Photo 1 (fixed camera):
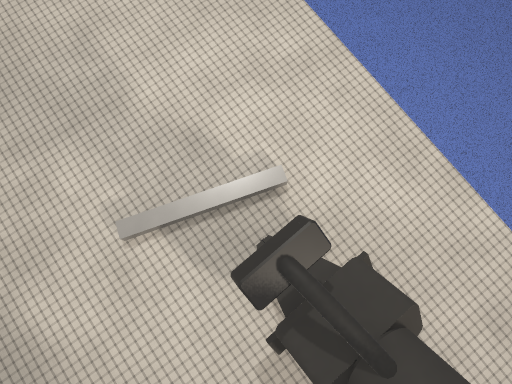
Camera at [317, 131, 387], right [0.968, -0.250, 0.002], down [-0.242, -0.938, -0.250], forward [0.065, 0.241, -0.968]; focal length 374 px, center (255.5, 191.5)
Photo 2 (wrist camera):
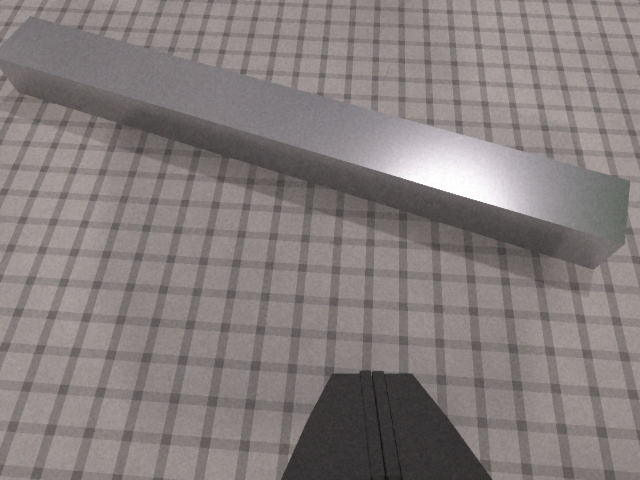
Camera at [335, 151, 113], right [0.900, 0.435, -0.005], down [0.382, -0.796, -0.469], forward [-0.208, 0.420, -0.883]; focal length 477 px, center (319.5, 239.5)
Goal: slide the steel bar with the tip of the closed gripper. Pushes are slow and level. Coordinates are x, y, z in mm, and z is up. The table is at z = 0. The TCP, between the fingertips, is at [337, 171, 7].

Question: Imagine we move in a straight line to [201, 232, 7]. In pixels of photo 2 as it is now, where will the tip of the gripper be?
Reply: [57, 34]

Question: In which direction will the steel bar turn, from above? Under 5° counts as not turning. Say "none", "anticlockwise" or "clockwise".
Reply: clockwise
